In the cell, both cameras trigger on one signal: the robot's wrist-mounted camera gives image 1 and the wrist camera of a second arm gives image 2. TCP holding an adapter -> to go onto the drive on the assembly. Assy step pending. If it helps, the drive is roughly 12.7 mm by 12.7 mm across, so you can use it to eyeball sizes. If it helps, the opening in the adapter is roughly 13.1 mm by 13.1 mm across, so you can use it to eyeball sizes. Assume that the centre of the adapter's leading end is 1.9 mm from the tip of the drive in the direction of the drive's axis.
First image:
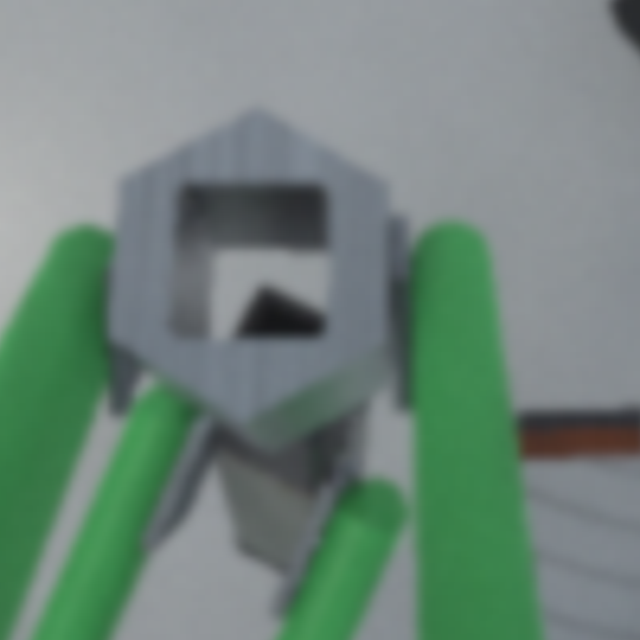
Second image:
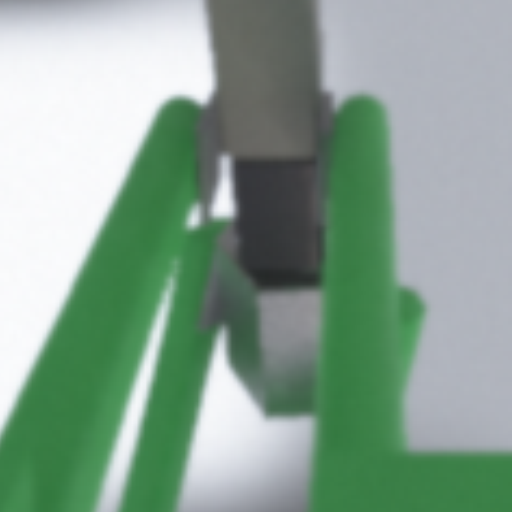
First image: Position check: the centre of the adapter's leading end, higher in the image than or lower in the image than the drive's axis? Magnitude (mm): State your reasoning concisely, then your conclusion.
Leading end at [277, 316], drive at [287, 358]
Gap along the axis ≈ 1.9 mm
Pushed straight on, it lands at [277, 322]
Its miss has a component of 36.5 px up in the image
Scale that way ≈ 9.96 px/mm
Offset = 36.5 / 9.96 = 3.7 mm
Final answer: 3.7 mm higher
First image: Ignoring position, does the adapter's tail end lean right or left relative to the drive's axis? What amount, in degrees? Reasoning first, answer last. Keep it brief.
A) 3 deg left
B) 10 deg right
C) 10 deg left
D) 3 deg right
Leading end at [277, 316]
30 mm back along its center line: [250, 260]
If it were straight, that would be at [269, 220]
The difference has a component of 16.9 px left
At about 11.94 px/mm, that's 16.9 / 11.94 = 1.4 mm
Its tail end leans asin(1.4 / 30) = 3° that way, so its leading end points right
Final answer: A
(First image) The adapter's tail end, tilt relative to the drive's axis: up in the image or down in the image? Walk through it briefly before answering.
Leading end at [277, 316]
30 mm back along its center line: [250, 260]
If it were straight, that would be at [269, 220]
The difference has a component of 39.7 px down in the image
At about 11.48 px/mm, that's 39.7 / 11.48 = 3.5 mm
Its tail end leans asin(3.5 / 30) = 7° that way, so its leading end points up in the image
Final answer: Down
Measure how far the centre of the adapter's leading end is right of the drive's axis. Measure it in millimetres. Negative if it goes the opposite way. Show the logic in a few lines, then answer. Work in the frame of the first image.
Leading end at [277, 316], drive at [287, 358]
Gap along the axis ≈ 1.9 mm
Pushed straight on, it lands at [277, 322]
Its miss has a component of 10.5 px left
Scale that way ≈ 10.09 px/mm
Offset = 10.5 / 10.09 = 1.0 mm
Final answer: -1.0
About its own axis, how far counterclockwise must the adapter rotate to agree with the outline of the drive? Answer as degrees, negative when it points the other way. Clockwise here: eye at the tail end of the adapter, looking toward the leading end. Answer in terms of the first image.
-25
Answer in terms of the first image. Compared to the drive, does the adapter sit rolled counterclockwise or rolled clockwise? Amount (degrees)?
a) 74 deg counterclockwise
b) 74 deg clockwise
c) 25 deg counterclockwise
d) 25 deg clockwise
c
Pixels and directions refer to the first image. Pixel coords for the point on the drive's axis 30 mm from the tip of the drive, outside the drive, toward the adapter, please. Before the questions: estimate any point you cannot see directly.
[280, 269]
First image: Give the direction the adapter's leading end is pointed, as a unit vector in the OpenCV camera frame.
[0.00, 0.34, 0.94]
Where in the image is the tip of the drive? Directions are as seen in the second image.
[281, 241]
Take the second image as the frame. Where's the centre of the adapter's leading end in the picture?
[299, 233]
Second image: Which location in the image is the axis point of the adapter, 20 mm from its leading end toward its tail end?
[301, 318]
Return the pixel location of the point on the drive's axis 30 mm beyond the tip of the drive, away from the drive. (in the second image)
[288, 348]
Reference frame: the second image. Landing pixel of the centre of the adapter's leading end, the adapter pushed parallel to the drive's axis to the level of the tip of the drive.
[298, 226]
